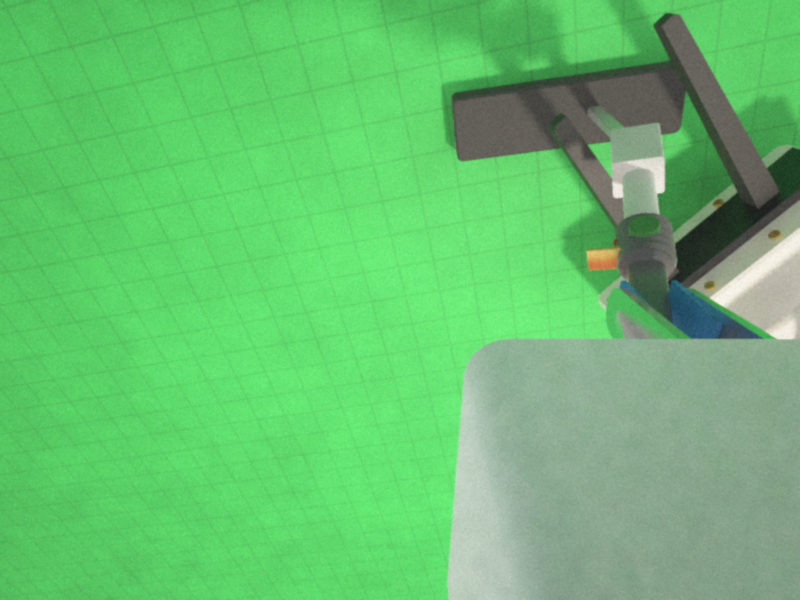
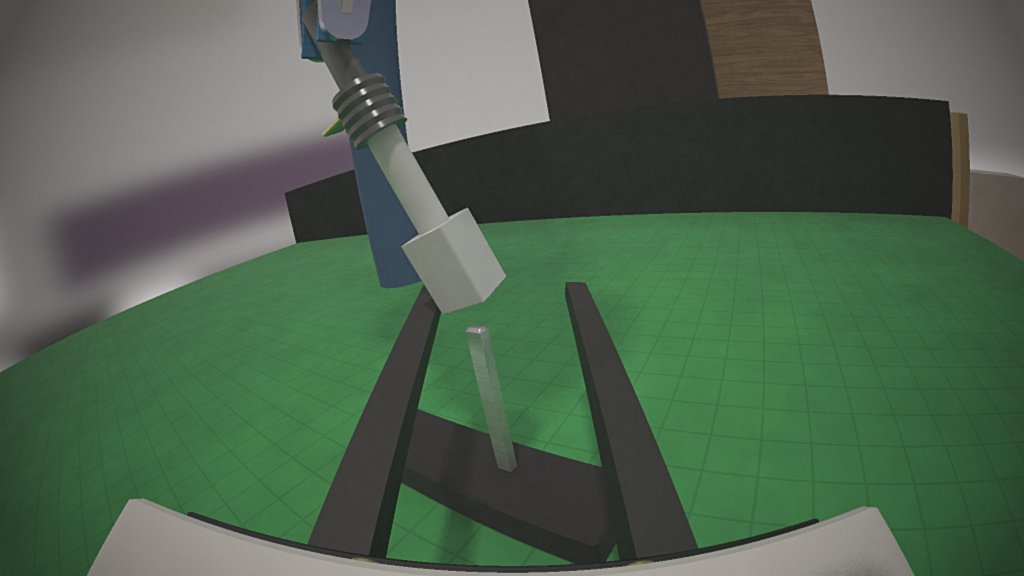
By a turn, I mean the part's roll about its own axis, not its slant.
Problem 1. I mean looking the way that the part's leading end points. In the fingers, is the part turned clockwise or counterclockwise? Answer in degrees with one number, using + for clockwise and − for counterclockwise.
-20
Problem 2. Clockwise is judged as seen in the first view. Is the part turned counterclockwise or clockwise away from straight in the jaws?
Counterclockwise
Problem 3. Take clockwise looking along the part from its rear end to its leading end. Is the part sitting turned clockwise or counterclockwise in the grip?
Counterclockwise
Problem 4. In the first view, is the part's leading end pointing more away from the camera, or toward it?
Away
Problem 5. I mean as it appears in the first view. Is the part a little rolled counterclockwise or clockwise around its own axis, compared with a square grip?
Counterclockwise
